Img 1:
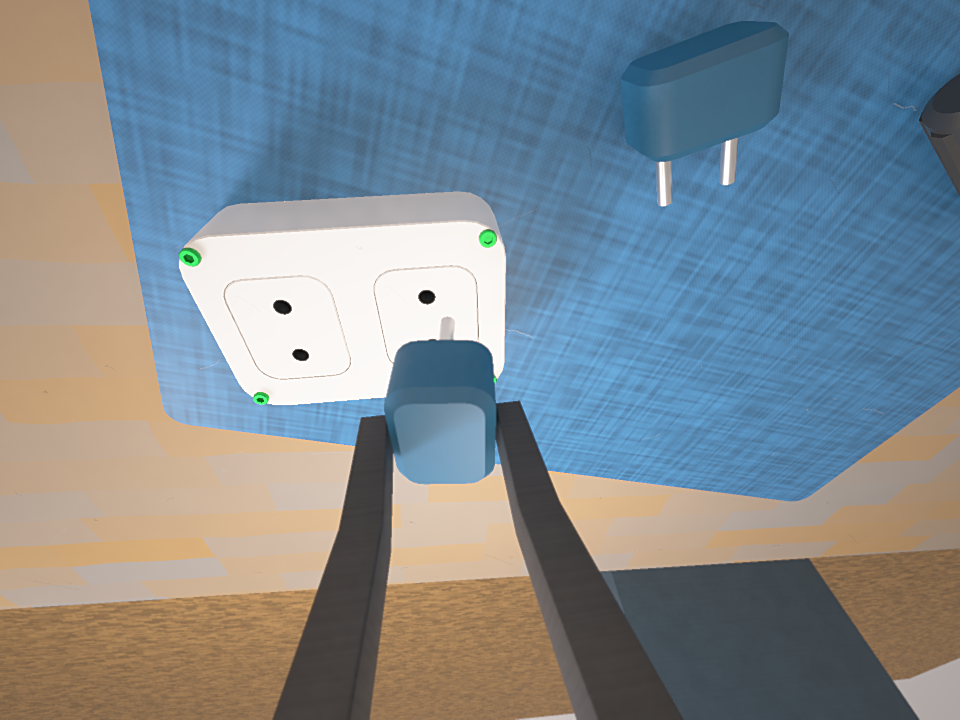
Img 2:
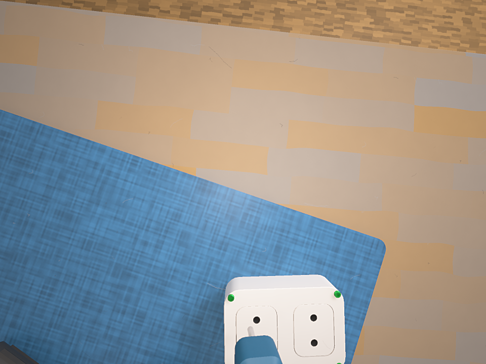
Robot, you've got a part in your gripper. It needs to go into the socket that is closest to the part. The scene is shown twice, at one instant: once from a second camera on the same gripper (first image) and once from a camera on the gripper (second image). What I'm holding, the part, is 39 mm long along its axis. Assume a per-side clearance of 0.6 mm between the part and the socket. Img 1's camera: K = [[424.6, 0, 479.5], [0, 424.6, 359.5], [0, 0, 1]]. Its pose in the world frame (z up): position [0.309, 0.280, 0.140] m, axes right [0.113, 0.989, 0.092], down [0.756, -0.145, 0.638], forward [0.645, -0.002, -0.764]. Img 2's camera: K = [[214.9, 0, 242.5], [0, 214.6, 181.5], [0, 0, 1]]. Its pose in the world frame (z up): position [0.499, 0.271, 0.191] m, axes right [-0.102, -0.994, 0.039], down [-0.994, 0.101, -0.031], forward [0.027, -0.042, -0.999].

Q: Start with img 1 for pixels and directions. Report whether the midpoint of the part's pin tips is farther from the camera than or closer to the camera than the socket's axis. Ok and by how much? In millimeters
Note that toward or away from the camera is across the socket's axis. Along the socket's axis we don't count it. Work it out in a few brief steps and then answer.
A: Img 1: tip at (449, 346), socket at (429, 322)
Img 2: tip at (250, 342), socket at (256, 332)
Let g be the gap along the axis, d the offset away from img 1's camera, and s the offset to the right in img 1
s ≈ 6.0 mm
In img 1 it looks 7.5 mm out along the axis: 0.57 g + 0.82 d - 0.03 s = 7.5
In img 2 it looks 4.9 mm out along the axis: 0.55 g - 0.82 d - 0.16 s = 4.9
Solving: g = 12.1 mm, d = 1.0 mm
=> 1.0 mm farther

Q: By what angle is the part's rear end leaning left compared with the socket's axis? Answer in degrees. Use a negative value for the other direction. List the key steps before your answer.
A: Tip at (449, 346)
30 mm back along its center line: (444, 419)
If it were straight, that would be at (454, 419)
The difference has a component of 9.6 px left
At about 3.94 px/mm, that's 9.6 / 3.94 = 2.4 mm
Its rear end leans asin(2.4 / 30) = 5° that way, so its tip points right
=> 5

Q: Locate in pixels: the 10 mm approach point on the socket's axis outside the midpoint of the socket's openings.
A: (429, 340)

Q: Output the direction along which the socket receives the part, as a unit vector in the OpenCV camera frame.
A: [-0.09, -0.64, 0.76]

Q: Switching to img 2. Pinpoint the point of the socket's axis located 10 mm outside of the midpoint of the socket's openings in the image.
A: (258, 342)

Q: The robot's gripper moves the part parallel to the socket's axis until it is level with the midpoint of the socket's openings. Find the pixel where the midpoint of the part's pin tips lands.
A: (249, 331)

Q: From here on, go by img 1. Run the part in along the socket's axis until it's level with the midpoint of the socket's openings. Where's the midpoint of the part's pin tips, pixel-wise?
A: (448, 324)

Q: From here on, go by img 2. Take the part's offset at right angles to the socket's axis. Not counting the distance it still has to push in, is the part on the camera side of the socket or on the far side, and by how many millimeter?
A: On the camera side, 2.0 mm.
